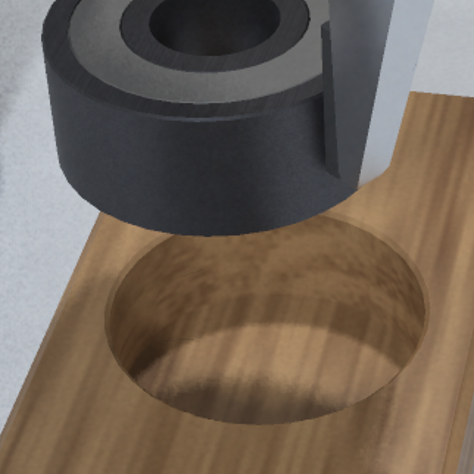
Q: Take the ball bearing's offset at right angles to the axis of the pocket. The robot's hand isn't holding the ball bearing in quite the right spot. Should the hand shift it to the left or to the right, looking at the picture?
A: It should shift it to the right.
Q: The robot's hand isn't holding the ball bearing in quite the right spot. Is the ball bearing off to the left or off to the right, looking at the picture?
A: It's off to the left.
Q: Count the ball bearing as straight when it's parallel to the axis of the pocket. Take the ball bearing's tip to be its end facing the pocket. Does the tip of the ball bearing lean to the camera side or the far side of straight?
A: It leans to the camera side, by 2°.
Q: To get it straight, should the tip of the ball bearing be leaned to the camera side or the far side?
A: Lean it 2° to the far side.
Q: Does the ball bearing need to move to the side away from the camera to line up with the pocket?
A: No
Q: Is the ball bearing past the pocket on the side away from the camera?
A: Yes
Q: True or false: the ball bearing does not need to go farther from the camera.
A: True
